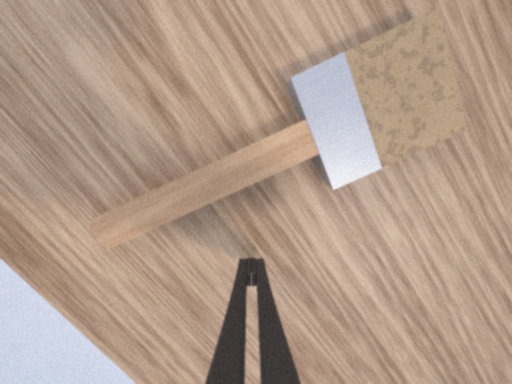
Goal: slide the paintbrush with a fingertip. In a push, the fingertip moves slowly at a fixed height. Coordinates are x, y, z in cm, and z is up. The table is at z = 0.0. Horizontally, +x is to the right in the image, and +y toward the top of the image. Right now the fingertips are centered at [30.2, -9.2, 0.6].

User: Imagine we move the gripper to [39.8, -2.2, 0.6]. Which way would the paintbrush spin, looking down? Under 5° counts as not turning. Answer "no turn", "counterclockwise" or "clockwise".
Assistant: no turn
